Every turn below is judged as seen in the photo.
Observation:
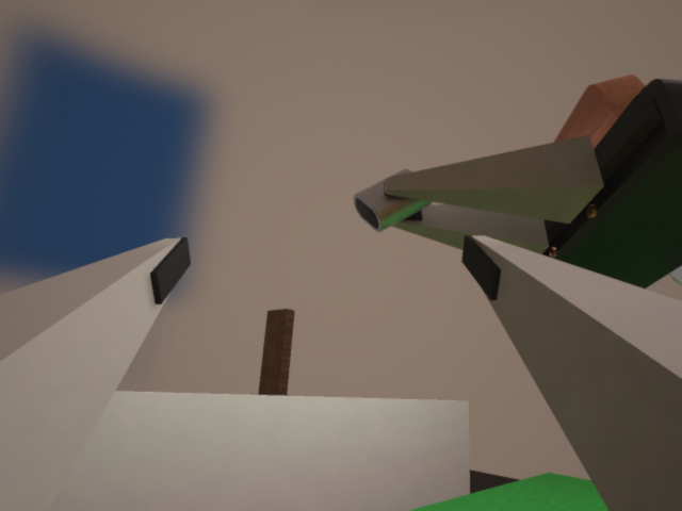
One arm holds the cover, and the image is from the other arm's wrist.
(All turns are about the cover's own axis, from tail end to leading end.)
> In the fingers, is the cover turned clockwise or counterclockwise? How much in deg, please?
counterclockwise, 20°
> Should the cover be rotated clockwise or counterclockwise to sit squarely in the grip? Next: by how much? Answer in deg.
clockwise, 20°
